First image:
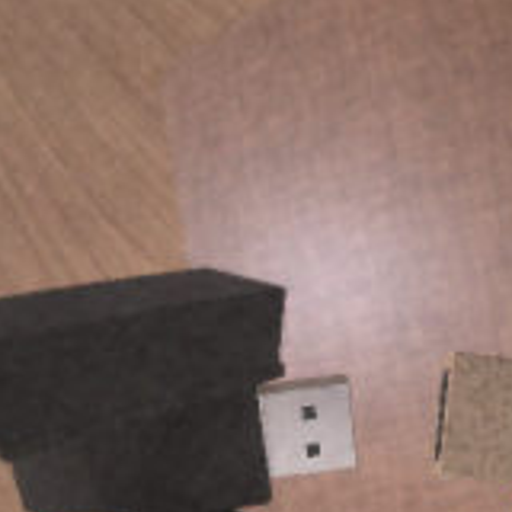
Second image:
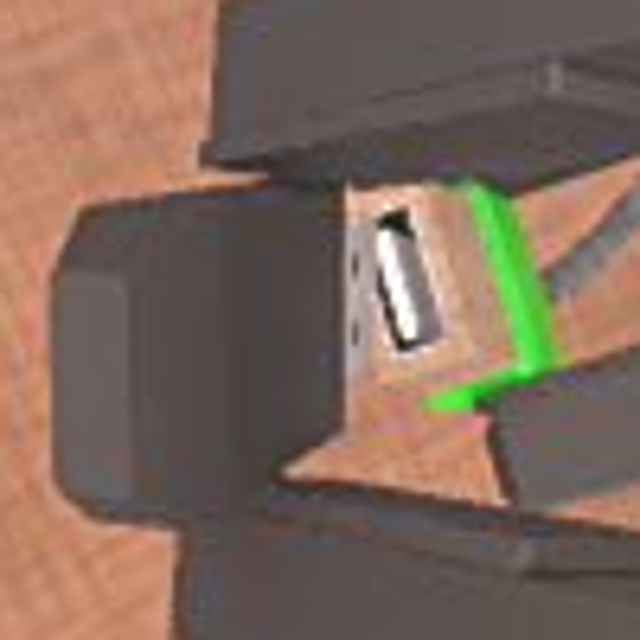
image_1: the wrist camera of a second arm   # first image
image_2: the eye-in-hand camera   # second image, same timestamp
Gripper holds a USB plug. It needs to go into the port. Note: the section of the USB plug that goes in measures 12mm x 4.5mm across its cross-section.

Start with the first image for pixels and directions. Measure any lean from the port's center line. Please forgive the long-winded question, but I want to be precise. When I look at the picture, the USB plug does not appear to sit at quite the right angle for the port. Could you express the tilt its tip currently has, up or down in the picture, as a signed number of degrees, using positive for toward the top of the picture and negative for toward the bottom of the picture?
+12.8°

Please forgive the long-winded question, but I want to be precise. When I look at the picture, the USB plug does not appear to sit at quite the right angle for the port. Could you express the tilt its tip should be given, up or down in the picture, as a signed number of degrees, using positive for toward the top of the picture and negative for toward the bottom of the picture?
-12.8°

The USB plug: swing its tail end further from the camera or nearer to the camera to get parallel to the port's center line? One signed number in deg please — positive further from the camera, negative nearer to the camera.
2.0

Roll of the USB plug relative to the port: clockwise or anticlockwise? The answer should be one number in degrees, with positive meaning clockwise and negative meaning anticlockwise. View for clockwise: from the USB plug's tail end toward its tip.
21.8
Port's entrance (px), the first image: [441, 415]
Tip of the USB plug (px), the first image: [351, 420]
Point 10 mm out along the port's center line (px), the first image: [368, 407]
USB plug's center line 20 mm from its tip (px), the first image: [204, 439]
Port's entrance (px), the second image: [401, 279]
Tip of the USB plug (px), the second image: [350, 289]
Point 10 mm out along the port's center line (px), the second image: [356, 267]
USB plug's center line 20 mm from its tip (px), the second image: [262, 321]
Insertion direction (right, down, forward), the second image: [0.55, 0.01, 0.84]
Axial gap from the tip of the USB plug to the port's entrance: 12.1 mm
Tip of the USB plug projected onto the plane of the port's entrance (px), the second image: [404, 302]
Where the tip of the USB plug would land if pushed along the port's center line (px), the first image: [440, 429]

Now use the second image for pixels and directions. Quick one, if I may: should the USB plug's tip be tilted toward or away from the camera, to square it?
Toward

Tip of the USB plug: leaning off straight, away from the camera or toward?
Away
